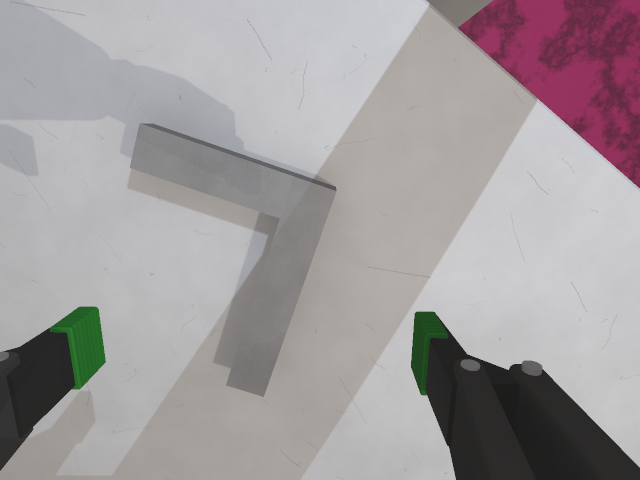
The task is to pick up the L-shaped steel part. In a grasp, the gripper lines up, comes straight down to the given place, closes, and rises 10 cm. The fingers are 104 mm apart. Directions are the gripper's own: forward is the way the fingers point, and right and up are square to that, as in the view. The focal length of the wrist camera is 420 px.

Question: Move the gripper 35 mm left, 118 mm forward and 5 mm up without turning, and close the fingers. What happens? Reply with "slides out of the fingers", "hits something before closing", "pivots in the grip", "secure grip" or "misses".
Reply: hits something before closing
